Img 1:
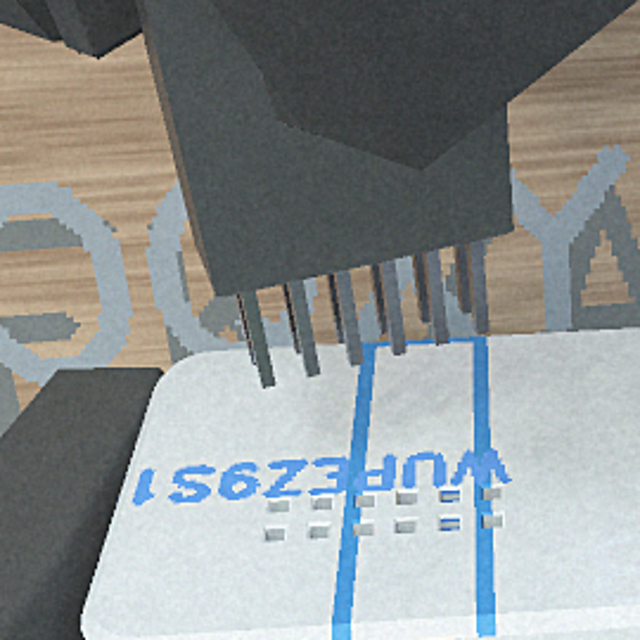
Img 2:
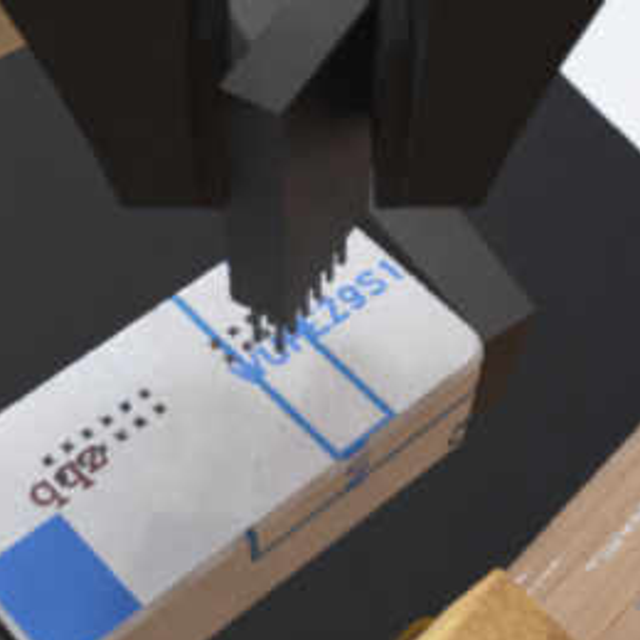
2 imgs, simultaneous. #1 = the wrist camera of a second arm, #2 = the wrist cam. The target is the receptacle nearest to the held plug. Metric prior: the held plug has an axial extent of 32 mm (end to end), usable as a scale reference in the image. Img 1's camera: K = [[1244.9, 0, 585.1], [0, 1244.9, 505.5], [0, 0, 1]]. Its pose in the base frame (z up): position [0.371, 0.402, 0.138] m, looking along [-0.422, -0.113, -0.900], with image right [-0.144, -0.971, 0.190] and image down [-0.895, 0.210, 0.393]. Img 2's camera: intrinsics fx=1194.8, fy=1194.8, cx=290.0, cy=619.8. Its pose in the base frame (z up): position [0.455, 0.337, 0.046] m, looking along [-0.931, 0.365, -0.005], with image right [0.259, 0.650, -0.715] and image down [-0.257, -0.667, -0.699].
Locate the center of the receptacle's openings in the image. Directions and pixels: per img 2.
(267, 320)
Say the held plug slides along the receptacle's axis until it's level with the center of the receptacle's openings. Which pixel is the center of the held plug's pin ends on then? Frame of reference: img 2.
(300, 350)
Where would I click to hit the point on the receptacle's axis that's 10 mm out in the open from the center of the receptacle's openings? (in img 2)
(265, 258)
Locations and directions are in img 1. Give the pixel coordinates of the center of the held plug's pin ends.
(371, 345)
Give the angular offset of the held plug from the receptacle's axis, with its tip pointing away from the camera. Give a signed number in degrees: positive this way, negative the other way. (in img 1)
0
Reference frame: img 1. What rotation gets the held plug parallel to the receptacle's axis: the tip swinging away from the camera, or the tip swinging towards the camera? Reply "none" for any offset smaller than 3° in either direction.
none
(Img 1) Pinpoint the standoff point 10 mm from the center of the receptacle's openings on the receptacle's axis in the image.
(363, 372)
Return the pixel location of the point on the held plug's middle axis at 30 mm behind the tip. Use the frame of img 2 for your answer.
(300, 55)
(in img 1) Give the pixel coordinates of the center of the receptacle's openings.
(385, 512)
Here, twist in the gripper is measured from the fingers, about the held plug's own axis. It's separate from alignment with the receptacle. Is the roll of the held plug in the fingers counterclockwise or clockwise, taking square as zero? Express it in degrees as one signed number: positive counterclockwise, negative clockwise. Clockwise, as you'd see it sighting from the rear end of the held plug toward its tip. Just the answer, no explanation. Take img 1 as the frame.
-30
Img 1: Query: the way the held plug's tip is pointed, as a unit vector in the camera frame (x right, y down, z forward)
[0.01, 0.75, 0.66]
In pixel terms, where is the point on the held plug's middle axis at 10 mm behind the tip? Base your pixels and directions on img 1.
(347, 186)
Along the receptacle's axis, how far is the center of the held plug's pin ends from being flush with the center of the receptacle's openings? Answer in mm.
8.2 mm
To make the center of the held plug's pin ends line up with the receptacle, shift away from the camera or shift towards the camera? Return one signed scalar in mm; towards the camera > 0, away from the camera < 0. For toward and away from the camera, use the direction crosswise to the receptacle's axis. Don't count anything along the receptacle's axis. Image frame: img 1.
5.3
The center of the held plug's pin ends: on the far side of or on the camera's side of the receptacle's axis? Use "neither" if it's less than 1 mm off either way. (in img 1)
Far side
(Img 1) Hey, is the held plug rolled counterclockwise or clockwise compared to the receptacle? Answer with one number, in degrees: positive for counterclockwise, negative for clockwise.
19
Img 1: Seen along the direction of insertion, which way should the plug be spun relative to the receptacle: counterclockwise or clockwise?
It should be spun clockwise.
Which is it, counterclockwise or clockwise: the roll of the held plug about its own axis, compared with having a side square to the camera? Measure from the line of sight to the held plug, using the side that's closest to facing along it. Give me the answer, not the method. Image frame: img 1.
Counterclockwise
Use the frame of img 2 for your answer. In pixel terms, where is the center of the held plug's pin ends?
(300, 301)
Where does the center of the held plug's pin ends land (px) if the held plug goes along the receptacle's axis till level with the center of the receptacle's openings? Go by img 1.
(388, 455)
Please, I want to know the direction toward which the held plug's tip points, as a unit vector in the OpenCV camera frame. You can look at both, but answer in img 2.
[0.01, 0.40, 0.92]
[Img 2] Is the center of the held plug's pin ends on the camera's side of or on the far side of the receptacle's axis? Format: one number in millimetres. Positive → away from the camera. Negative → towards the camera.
-4.1
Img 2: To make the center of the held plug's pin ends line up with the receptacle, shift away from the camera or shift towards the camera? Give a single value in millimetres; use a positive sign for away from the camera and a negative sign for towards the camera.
4.1
